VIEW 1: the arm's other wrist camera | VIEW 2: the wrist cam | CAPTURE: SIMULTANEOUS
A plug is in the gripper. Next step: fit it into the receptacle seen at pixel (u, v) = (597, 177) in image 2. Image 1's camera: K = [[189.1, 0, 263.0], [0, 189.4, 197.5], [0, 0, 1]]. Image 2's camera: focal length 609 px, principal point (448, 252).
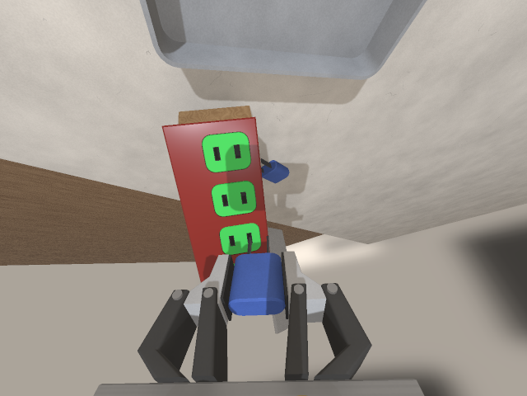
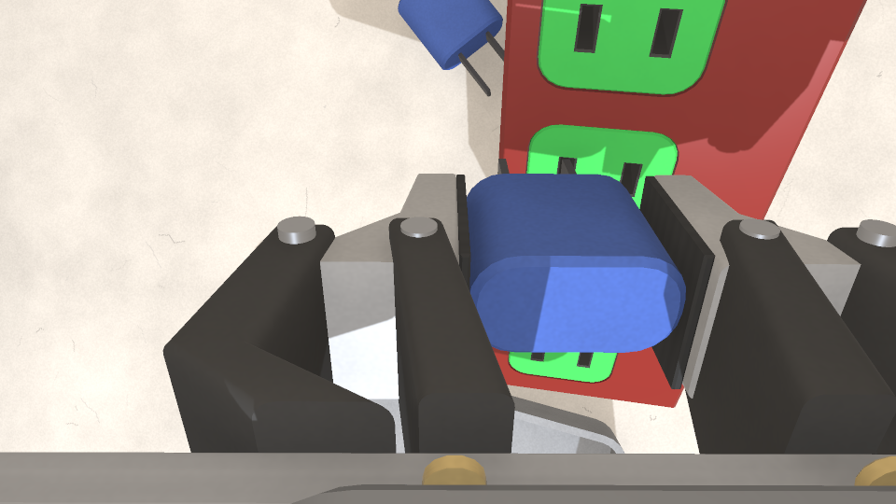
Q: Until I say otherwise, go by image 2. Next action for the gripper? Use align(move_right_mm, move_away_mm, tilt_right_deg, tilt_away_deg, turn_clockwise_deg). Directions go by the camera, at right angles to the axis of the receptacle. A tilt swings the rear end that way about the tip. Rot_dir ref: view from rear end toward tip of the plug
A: align(12.9, 2.0, -11, 15, 0)
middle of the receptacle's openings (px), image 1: (240, 239)
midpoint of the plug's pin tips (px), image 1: (259, 239)
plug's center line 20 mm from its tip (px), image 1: (258, 262)
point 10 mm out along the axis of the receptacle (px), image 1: (241, 246)
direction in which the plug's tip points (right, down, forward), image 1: [0.01, -0.55, 0.84]
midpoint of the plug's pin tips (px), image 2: (532, 173)
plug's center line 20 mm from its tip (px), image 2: (547, 217)
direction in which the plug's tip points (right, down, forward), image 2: [0.00, -0.49, 0.87]
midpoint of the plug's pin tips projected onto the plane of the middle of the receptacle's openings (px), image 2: (533, 166)
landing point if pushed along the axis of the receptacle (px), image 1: (258, 237)
